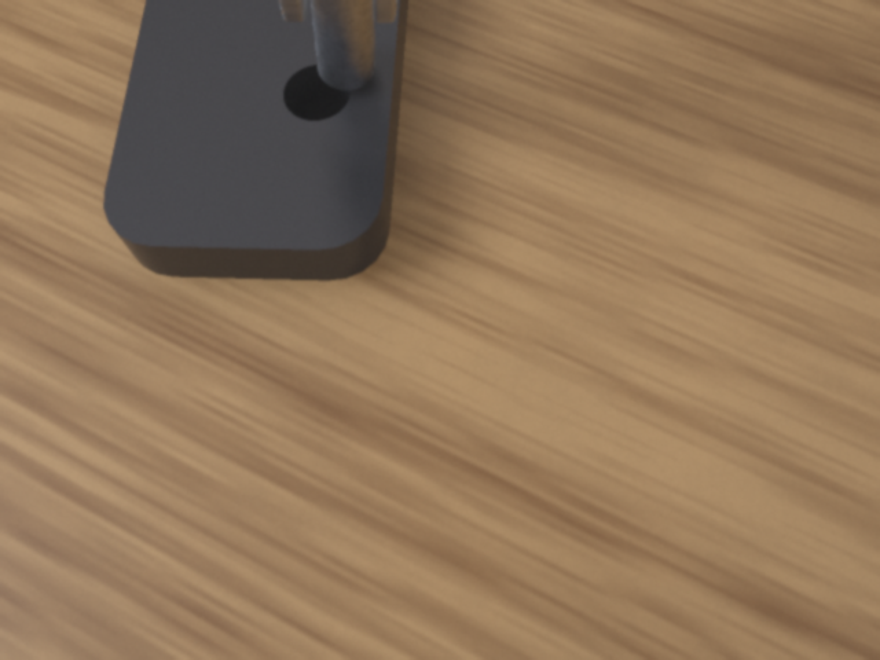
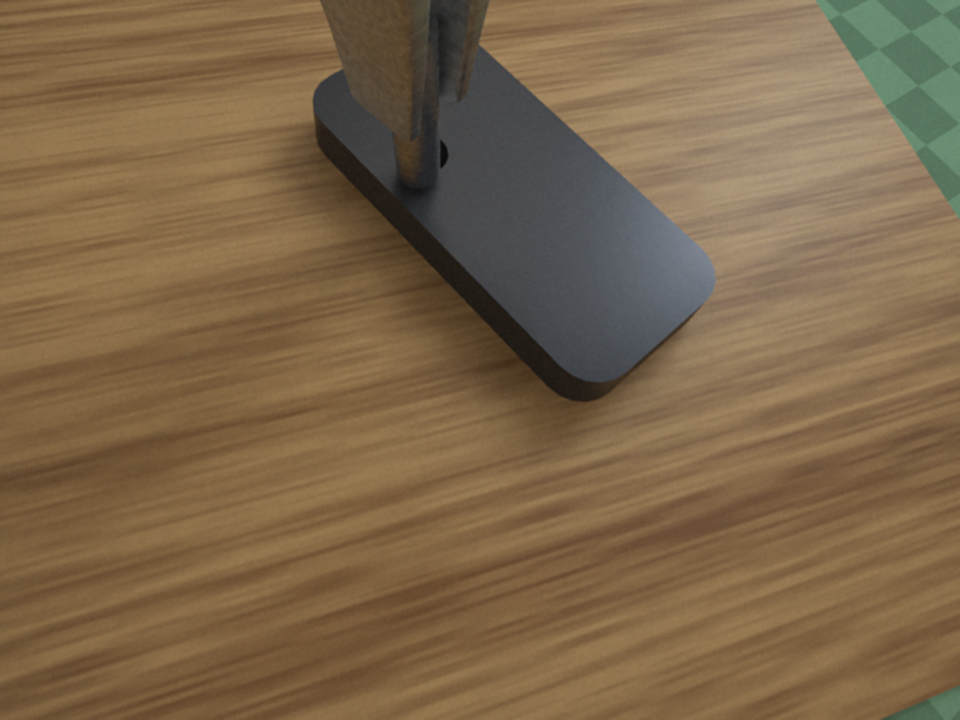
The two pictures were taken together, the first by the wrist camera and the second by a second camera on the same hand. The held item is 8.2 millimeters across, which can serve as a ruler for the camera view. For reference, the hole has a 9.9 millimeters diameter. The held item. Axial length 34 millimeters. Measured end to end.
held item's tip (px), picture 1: [346, 66]
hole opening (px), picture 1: [317, 92]
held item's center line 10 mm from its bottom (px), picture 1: [343, 20]
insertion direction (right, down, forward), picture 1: [0.06, 0.39, 0.92]
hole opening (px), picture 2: [422, 152]
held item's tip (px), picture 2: [418, 169]
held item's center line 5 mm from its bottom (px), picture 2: [417, 152]
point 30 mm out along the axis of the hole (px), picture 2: [435, 23]
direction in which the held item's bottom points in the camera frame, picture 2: [-0.04, 0.36, 0.93]
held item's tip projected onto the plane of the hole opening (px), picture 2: [417, 175]
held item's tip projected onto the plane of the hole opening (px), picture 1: [348, 73]
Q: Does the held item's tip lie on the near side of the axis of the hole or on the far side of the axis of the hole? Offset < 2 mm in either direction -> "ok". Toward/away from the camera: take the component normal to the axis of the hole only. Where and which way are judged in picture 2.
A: near side
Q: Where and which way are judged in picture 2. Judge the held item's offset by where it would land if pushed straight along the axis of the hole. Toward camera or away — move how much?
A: 5.4 mm away from the camera.
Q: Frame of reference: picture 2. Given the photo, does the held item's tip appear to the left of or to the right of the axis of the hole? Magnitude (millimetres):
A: left, 0.6 mm
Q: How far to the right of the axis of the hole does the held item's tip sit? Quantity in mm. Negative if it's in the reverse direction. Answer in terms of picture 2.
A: -0.6
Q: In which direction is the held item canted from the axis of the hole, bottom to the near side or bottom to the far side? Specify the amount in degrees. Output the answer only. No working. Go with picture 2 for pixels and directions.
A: far side, 3°
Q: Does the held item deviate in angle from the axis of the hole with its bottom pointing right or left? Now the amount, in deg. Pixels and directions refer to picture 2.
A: right, 5°
